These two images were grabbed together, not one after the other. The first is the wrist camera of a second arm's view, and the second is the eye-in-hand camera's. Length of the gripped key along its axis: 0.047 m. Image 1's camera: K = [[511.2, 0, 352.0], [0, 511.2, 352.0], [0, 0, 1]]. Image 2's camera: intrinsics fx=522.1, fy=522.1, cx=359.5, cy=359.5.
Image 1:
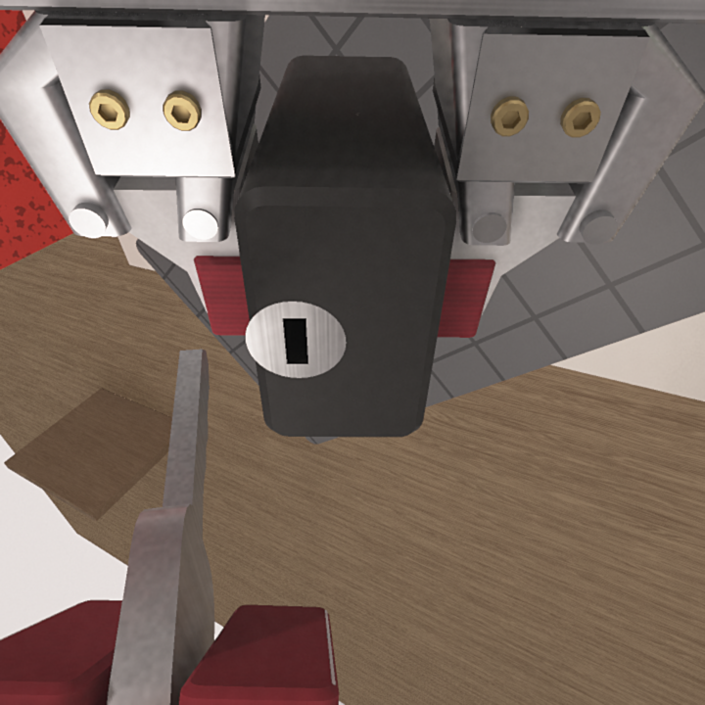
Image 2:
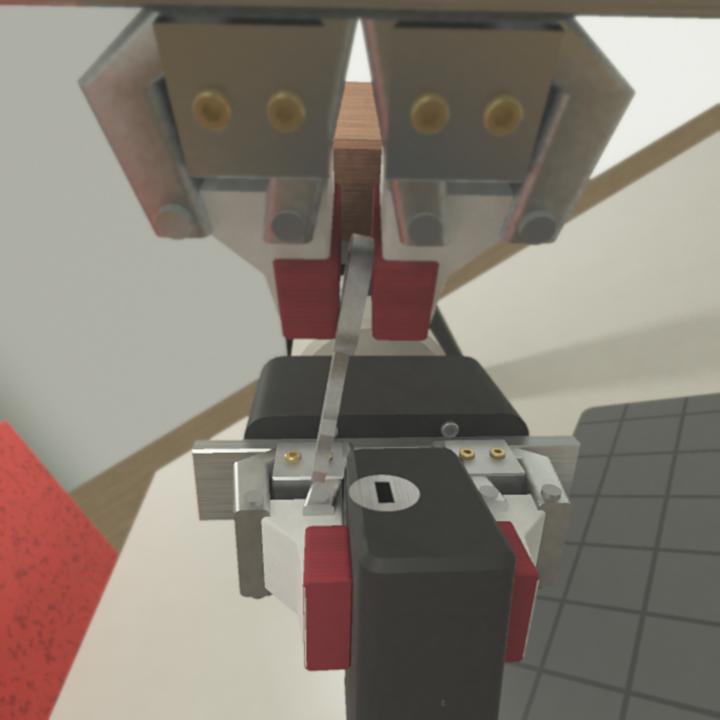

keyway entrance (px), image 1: [296, 341]
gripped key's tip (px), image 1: [196, 357]
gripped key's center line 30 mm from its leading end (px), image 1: [180, 573]
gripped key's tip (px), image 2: [317, 478]
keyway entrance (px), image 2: [384, 492]
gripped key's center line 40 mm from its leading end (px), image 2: [356, 275]
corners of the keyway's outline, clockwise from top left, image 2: [374, 481], [389, 481], [395, 503], [378, 503]
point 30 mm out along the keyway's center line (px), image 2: [389, 345]
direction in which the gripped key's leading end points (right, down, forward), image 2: [-0.19, 0.95, 0.24]
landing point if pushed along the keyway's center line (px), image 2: [317, 494]
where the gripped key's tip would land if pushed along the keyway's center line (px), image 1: [202, 342]
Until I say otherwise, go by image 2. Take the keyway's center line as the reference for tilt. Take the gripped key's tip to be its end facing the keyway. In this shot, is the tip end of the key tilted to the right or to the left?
It's tilted to the left.
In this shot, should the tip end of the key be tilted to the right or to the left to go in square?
It should be tilted to the right.
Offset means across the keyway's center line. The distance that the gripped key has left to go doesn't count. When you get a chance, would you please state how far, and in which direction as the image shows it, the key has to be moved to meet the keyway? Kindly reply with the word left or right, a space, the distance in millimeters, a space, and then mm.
right 13.1 mm
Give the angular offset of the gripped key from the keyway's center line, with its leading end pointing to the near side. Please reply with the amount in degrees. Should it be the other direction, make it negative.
1.0
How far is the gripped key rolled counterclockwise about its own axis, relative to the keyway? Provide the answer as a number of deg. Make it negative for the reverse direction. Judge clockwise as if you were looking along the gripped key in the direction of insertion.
-2.0
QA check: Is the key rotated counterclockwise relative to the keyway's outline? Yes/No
No
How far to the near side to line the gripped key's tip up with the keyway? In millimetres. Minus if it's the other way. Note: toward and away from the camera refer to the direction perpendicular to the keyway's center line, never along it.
-1.1
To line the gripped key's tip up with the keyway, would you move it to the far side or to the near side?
far side
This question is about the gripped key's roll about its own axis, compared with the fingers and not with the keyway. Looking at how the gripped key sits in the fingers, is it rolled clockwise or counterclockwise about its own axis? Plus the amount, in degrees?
counterclockwise, 1.9°
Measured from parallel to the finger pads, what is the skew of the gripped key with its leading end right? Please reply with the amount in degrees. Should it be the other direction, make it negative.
-9.9
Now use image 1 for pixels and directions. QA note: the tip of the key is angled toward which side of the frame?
Left
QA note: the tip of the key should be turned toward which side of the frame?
Right
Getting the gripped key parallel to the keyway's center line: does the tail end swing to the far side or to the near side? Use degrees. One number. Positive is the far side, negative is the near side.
3.0
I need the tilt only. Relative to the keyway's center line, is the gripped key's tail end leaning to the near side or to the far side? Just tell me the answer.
near side
